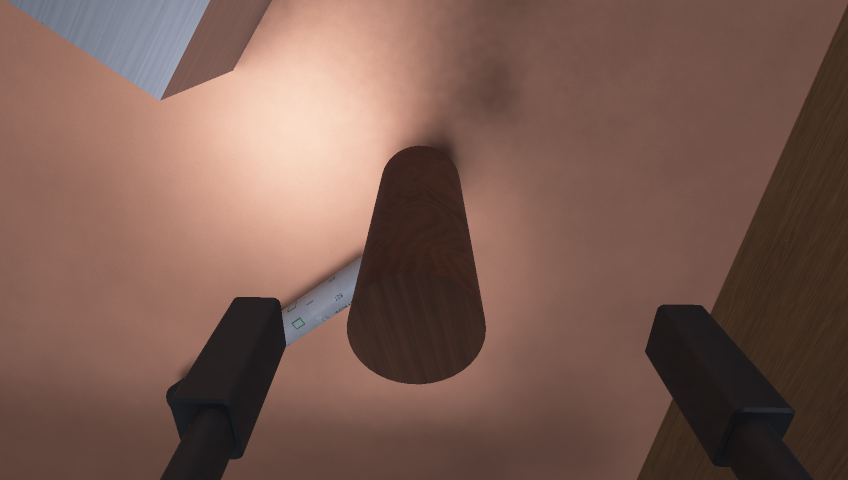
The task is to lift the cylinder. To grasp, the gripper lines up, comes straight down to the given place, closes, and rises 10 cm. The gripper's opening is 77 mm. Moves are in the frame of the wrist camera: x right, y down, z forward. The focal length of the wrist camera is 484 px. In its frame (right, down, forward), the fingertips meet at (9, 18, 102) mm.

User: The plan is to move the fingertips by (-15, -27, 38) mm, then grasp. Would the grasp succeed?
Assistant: No.

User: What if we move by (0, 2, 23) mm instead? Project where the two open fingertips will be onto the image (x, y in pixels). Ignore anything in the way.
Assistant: (309, 315) and (609, 320)
